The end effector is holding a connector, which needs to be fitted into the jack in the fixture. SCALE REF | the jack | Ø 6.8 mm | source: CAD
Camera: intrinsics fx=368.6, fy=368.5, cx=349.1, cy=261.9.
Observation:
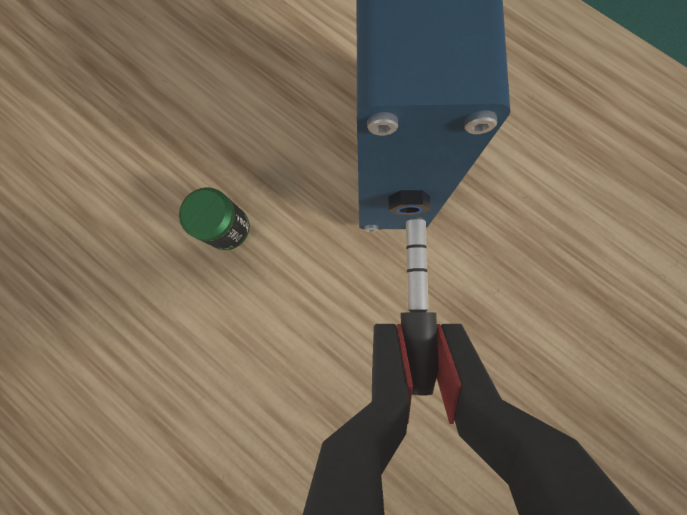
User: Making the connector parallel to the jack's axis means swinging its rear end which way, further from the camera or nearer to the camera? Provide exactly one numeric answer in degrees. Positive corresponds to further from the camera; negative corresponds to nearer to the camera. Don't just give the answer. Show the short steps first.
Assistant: If it were straight, the connector would be seen about 75° from end-on
It's seen about 74° from end-on
Its rear end leans 75 - 74 = 1° nearer to the camera, so its tip points further from the camera
Final answer: +1
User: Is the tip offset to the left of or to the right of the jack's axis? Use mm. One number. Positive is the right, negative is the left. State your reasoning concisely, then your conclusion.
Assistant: Tip at [415, 219], jack at [409, 210]
Gap along the axis ≈ 5.0 mm
Pushed straight in, it lands at [415, 204]
Its miss has a component of 5.8 px to the right
Scale that way ≈ 3.04 px/mm
Offset = 5.8 / 3.04 = 1.9 mm
Final answer: +1.9
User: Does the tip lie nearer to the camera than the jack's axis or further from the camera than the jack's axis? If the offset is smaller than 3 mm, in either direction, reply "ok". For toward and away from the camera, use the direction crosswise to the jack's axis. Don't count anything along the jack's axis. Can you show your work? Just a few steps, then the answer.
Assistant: Tip at [415, 219], jack at [409, 210]
Gap along the axis ≈ 5.0 mm
Pushed straight in, it lands at [415, 204]
Its miss has a component of 5.5 px nearer to the camera
Scale that way ≈ 0.88 px/mm
Offset = 5.5 / 0.88 = 6.2 mm
Final answer: Nearer
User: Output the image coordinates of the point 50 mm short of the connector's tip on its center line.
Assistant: [420, 379]
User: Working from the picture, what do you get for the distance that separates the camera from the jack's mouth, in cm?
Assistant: 12.9 cm
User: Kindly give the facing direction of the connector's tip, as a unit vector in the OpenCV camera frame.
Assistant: [0.00, -0.99, 0.17]
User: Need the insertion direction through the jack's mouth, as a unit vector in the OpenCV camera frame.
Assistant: [0.00, -0.99, 0.15]
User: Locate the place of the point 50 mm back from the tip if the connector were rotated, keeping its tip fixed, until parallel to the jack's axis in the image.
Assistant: [419, 379]
